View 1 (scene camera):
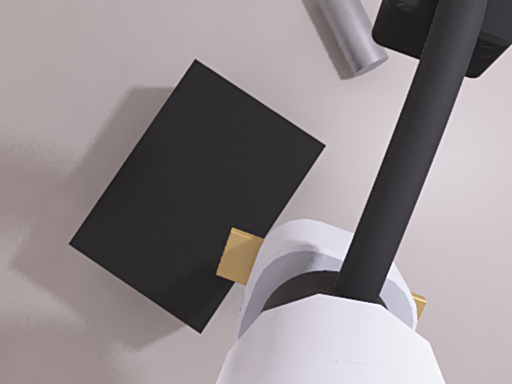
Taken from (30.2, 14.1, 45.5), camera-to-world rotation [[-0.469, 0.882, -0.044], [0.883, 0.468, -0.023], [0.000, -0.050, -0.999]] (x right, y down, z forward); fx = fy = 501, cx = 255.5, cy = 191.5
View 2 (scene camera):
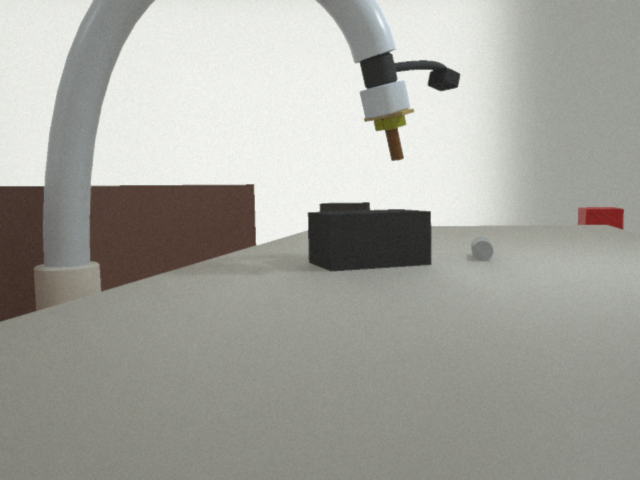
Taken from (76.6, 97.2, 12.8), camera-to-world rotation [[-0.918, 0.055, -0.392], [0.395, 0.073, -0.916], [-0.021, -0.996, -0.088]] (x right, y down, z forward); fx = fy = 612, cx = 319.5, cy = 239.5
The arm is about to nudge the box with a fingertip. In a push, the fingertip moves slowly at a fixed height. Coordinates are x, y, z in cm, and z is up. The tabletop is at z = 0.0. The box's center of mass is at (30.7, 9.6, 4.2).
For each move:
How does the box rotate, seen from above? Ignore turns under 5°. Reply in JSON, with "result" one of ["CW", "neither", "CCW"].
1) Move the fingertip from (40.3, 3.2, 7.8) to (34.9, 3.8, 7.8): {"result": "CW"}
